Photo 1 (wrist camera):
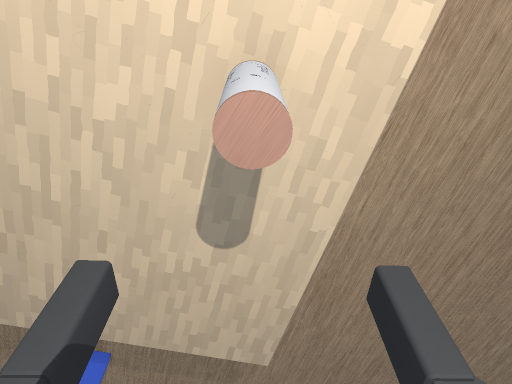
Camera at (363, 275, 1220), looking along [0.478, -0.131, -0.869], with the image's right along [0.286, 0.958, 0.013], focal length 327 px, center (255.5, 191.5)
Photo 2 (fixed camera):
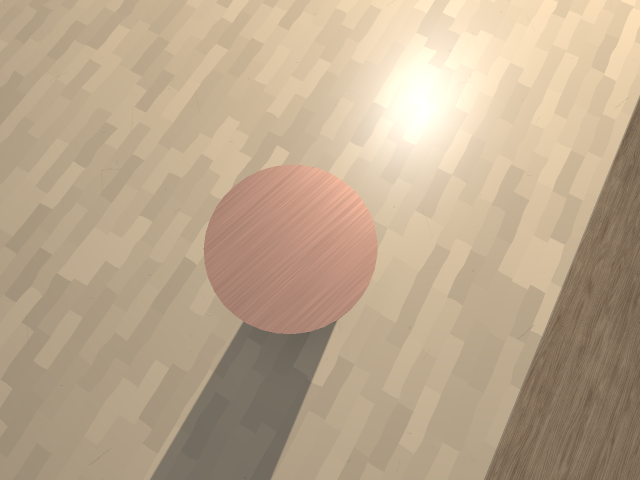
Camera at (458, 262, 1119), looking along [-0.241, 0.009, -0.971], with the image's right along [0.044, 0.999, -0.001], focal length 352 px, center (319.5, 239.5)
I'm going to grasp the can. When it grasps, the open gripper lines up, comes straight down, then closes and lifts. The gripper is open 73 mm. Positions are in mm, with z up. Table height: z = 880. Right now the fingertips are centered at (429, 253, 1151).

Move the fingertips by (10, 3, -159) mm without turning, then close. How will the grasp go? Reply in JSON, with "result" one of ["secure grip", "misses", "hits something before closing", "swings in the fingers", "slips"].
{"result": "secure grip"}

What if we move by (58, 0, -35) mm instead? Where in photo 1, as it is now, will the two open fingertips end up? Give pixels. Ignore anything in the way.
(204, 311) and (360, 313)

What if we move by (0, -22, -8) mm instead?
(61, 276) and (293, 280)
